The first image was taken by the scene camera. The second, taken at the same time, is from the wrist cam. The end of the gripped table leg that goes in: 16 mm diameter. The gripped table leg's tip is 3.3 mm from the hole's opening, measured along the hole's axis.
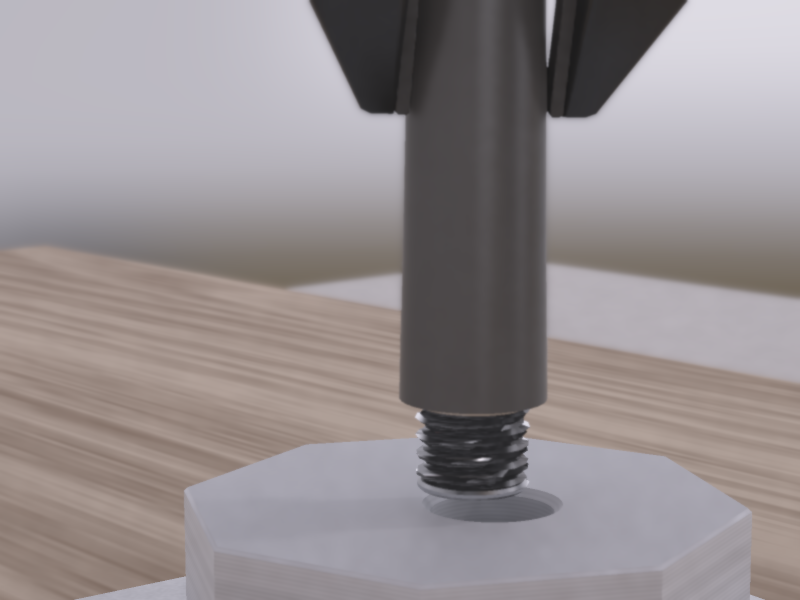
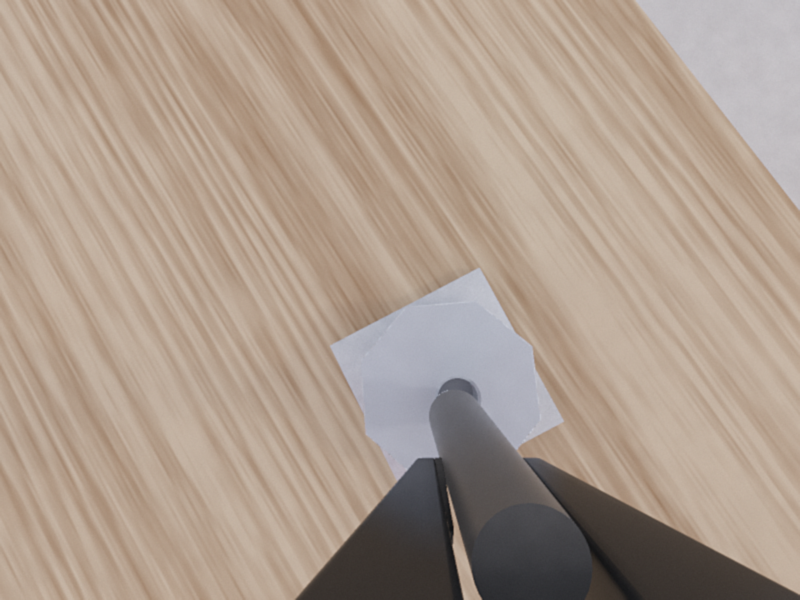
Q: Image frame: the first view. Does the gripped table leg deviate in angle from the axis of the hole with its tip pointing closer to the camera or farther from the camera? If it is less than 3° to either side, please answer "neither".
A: neither

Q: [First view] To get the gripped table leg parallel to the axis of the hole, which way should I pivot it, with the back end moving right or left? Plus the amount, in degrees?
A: 0°

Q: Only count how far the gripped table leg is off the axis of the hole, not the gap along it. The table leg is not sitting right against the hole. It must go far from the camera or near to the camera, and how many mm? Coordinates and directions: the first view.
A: Far from the camera, by 4 mm.
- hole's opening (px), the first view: [492, 503]
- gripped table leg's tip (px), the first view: [472, 486]
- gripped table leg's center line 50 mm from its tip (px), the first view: [475, 126]
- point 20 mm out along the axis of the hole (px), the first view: [492, 364]
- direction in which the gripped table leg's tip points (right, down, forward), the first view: [0.00, 0.99, 0.16]
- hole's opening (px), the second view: [458, 399]
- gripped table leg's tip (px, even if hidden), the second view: [451, 408]
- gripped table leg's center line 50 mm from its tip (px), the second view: [475, 456]
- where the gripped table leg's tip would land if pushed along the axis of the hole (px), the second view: [450, 406]
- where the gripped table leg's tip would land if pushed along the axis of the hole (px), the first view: [472, 510]

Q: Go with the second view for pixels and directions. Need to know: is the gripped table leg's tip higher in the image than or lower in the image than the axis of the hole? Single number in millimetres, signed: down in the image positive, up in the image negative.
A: +3

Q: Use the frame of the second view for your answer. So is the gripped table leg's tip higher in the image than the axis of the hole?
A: no
